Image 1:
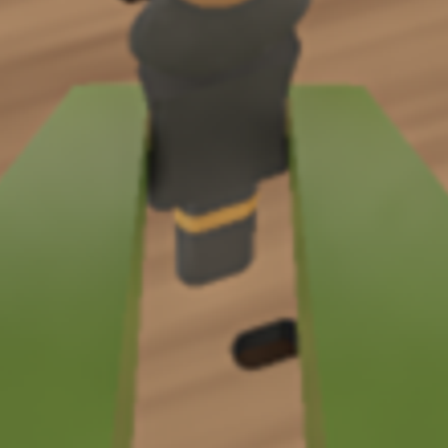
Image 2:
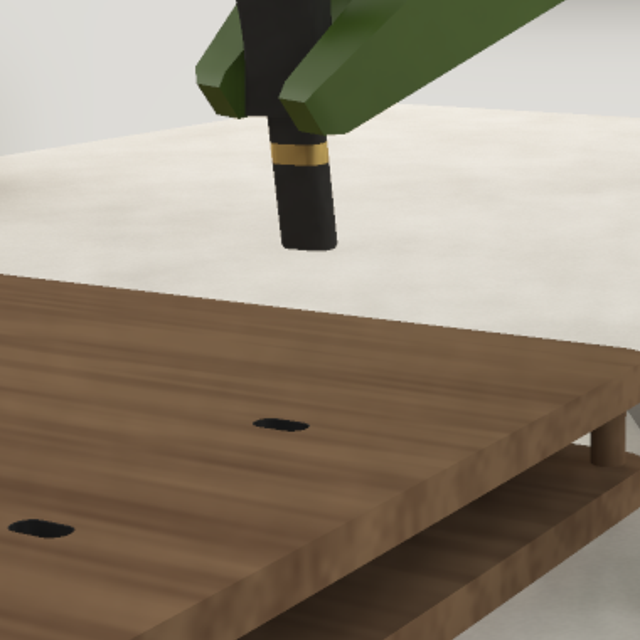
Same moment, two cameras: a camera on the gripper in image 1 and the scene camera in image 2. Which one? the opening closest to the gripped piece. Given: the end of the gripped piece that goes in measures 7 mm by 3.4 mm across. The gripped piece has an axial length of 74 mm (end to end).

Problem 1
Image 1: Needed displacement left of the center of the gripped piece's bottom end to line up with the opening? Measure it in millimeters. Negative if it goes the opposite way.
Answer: -5.8
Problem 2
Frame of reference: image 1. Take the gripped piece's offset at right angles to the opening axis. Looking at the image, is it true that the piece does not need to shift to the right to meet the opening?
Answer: No
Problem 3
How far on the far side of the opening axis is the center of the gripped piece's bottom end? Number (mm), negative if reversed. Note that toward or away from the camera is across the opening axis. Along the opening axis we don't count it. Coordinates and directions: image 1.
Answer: -1.9
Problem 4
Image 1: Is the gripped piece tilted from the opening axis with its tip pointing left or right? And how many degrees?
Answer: right, 2°
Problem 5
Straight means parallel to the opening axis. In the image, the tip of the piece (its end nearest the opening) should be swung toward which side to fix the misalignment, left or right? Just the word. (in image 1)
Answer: left
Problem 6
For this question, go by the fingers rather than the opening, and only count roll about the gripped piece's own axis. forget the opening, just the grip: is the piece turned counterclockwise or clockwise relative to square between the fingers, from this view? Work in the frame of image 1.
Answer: counterclockwise
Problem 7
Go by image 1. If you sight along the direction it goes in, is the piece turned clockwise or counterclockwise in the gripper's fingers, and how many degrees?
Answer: Counterclockwise, 19 degrees
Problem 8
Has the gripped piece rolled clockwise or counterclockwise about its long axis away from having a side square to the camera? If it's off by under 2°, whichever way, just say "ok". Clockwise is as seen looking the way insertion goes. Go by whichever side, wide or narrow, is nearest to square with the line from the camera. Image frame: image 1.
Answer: counterclockwise
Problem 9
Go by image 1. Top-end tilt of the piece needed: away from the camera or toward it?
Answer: The top end needs tilting 5° toward the camera.
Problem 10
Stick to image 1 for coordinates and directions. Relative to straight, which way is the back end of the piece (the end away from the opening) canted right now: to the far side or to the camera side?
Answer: Far side
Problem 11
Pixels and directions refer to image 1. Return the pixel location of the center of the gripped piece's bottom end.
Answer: (214, 263)
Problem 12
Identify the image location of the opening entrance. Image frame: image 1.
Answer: (268, 344)
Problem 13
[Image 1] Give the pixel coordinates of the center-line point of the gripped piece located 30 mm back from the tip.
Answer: (219, 69)
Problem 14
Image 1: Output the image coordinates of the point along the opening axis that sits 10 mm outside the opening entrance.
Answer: (274, 304)
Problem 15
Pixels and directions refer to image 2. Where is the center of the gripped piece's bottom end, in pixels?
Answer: (309, 246)
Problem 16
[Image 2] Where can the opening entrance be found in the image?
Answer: (281, 424)
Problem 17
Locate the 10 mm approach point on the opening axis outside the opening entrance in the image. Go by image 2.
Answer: (276, 344)
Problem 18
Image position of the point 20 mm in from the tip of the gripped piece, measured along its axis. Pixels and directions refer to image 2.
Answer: (290, 71)
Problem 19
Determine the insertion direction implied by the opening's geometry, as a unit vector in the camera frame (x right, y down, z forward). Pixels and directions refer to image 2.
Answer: [0.01, 0.95, 0.30]
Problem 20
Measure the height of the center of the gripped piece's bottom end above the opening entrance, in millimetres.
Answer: 22.4 mm
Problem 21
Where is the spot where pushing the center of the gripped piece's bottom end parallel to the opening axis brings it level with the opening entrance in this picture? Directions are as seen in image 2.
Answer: (318, 432)
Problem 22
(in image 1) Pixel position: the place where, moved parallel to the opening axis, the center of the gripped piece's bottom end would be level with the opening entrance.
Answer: (206, 356)
